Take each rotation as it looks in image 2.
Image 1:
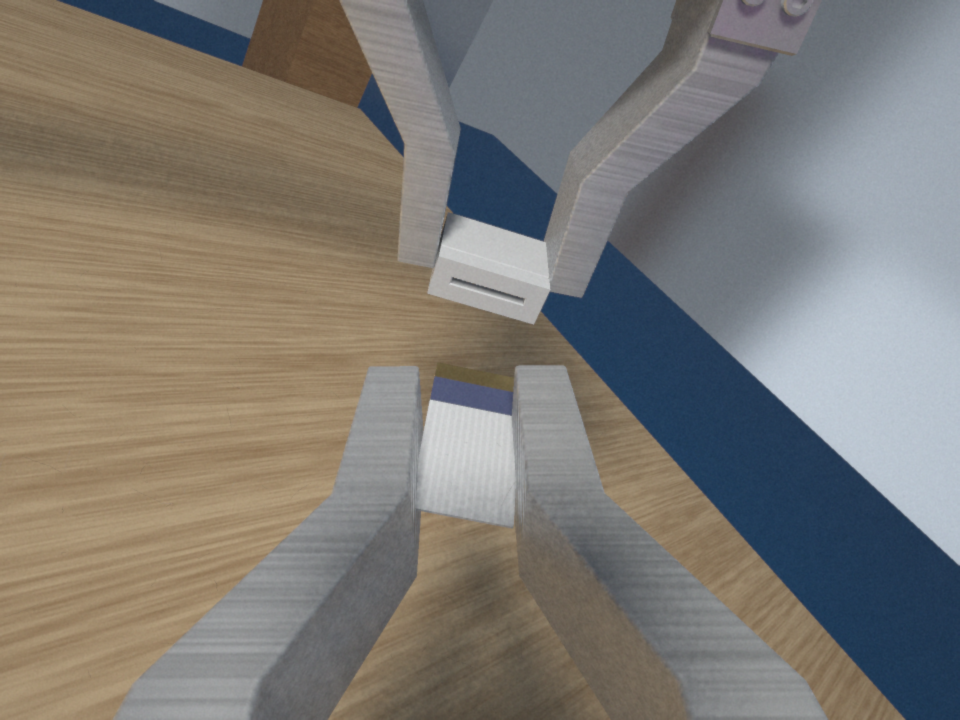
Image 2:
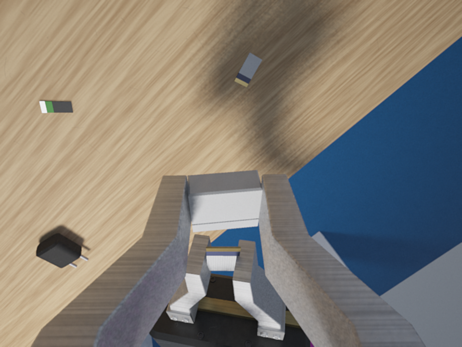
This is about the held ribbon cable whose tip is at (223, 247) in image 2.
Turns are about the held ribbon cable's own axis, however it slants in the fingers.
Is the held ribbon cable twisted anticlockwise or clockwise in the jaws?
anticlockwise
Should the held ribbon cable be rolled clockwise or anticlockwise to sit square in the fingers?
clockwise
